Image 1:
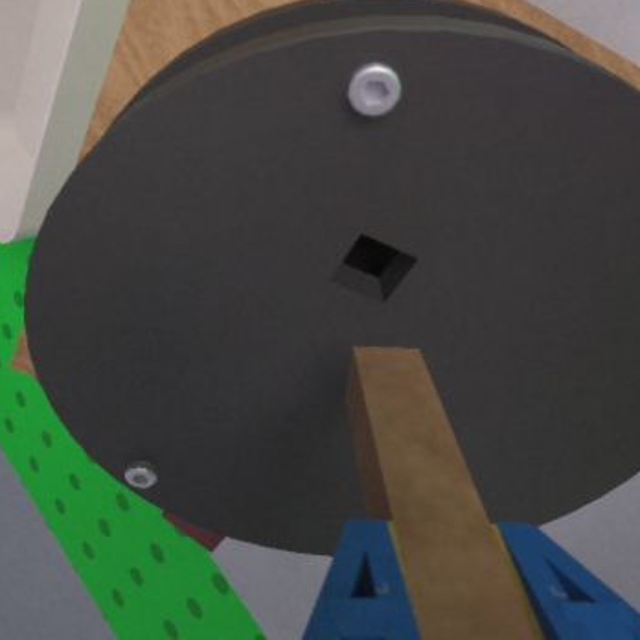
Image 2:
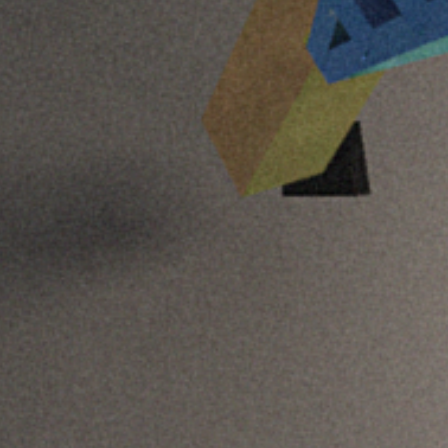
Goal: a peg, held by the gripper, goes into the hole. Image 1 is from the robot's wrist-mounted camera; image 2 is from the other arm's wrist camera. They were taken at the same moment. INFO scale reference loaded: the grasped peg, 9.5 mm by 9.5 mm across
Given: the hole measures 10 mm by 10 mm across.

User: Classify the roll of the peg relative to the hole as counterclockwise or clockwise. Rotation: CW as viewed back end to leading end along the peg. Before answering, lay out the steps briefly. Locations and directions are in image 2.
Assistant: Across its leading end, its midline runs from (241, 108) to (282, 184)
Matched to the hole, that would run from (258, 107) to (265, 186)
So it's rolled about 23° counterclockwise
=> counterclockwise

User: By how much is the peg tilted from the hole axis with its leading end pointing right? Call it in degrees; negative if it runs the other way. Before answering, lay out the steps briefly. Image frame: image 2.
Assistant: Leading end at (261, 145)
10 mm back along its center line: (292, 88)
If it were straight, that would be at (278, 88)
The difference has a component of 13.4 px right
At about 10.56 px/mm, that's 13.4 / 10.56 = 1.3 mm
Its back end leans asin(1.3 / 10) = 7° that way, so its leading end points left
=> -7

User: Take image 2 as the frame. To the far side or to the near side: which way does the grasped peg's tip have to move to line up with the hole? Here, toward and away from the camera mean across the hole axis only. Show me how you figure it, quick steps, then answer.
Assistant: Image 2: leading end at (261, 145), hole at (322, 157)
Image 1: leading end at (381, 374), hole at (373, 270)
Let g be the gap along the axis, d the offset away from image 2's camera, and s the offset to the right in image 2
s ≈ -6.5 mm
In image 2 it looks -1.0 mm out along the axis: 0.56 g + 0.83 d + 0.04 s = -1.0
In image 1 it looks 14.9 mm out along the axis: 0.62 g - 0.68 d - 0.38 s = 14.9
Solving: g = 11.0 mm, d = -8.3 mm
=> far side

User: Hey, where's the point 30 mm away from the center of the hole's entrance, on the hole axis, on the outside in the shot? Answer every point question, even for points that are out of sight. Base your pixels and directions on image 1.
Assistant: (407, 448)

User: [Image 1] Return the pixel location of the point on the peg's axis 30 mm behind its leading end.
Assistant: (445, 597)

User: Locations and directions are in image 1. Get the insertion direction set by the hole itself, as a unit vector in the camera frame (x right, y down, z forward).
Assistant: [0.04, -0.50, 0.86]

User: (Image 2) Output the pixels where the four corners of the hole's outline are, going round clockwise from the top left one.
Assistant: (275, 119), (359, 120), (371, 196), (282, 196)

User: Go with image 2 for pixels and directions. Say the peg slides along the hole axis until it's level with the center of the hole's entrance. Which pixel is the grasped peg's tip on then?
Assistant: (245, 200)

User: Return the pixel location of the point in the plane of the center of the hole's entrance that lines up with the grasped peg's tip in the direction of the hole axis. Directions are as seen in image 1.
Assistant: (372, 321)

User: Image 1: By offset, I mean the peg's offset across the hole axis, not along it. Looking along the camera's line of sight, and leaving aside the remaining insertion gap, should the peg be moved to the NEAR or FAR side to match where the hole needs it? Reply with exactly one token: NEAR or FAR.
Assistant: NEAR

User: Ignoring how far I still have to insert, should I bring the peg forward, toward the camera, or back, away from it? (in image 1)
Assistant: I should bring it forward.
